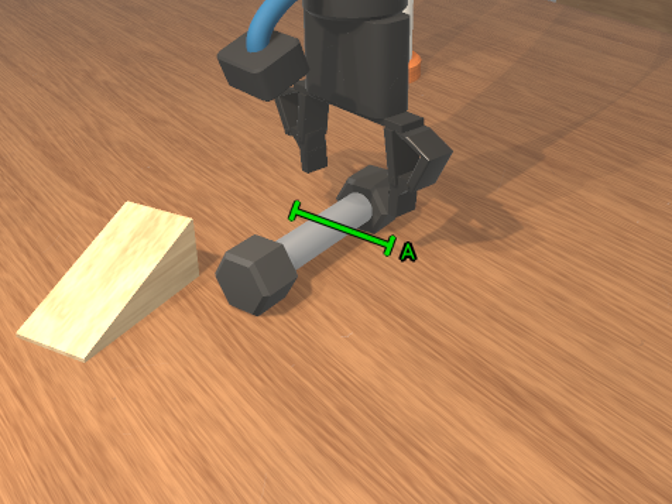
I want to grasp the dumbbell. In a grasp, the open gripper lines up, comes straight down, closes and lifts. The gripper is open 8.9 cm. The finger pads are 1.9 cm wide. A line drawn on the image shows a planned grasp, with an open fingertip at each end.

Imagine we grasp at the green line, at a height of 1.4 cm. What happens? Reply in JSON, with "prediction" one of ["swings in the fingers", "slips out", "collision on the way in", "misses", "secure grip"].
{"prediction": "secure grip"}
